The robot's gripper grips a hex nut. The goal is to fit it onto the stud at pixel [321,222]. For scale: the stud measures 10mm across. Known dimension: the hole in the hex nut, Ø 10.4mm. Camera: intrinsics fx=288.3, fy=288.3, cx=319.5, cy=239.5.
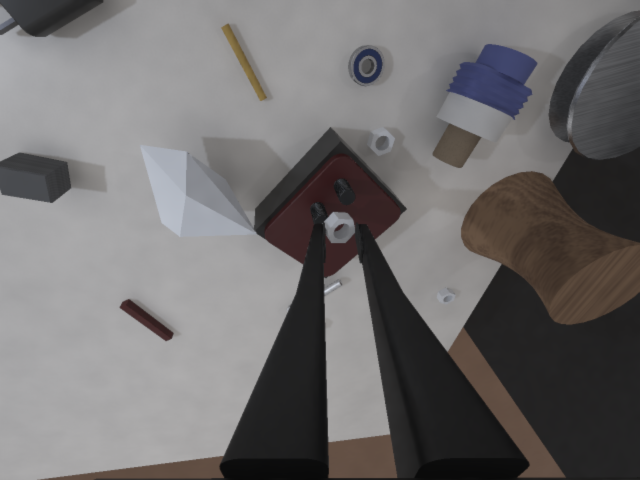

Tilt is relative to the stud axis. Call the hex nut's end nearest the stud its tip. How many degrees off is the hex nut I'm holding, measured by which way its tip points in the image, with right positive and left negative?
-10°
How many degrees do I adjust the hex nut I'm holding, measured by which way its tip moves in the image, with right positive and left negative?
10°
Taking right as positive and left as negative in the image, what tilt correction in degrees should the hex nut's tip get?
10°
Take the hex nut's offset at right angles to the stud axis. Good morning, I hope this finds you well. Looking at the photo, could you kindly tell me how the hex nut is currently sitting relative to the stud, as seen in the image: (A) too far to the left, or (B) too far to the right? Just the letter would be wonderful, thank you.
B
